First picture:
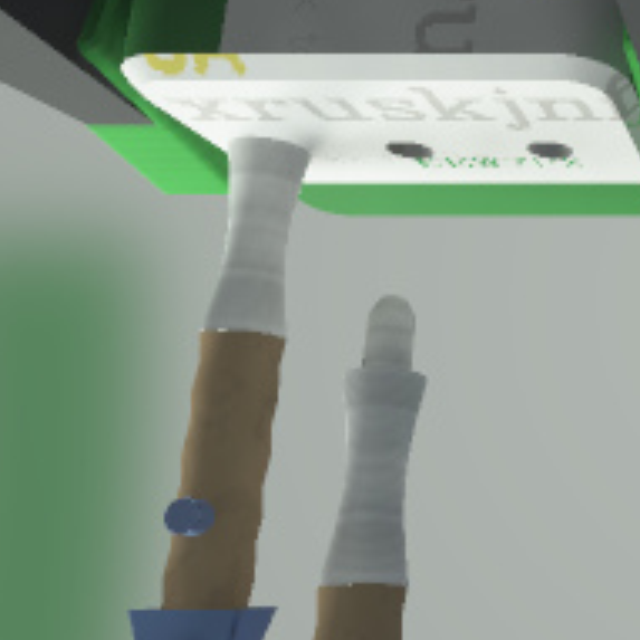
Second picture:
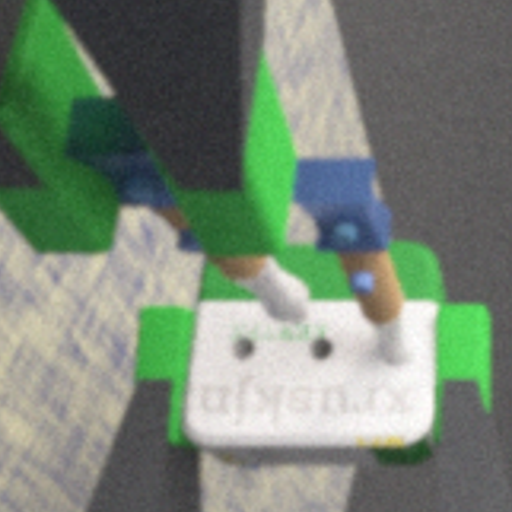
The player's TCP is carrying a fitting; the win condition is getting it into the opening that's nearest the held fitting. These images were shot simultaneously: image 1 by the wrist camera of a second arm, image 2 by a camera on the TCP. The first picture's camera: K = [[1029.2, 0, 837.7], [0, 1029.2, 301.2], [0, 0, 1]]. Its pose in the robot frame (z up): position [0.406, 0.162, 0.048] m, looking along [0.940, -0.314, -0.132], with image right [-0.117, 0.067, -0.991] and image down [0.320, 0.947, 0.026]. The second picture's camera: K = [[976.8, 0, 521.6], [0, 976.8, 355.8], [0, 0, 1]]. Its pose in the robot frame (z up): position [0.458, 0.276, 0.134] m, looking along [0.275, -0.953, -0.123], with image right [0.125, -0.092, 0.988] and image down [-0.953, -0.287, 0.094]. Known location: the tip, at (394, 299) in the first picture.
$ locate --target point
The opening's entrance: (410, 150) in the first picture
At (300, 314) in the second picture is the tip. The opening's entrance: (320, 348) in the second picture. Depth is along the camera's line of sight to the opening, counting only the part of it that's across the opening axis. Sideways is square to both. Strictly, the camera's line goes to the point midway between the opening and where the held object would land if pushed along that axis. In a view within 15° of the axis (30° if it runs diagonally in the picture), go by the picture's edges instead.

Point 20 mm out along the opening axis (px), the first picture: (389, 346)
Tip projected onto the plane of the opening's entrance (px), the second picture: (320, 349)
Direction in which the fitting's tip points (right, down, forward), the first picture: [-0.05, -0.94, 0.35]
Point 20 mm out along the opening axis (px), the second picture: (293, 302)
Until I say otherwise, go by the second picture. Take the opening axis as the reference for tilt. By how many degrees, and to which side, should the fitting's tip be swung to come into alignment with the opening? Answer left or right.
6 degrees, left
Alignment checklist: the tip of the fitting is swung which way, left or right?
right
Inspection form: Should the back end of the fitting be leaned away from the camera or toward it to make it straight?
The back end should be leaned 4° away from the camera.
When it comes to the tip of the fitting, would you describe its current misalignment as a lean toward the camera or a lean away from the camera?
Away
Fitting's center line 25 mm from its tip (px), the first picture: (365, 564)
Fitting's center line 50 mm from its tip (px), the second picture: (172, 187)
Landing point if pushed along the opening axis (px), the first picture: (409, 150)
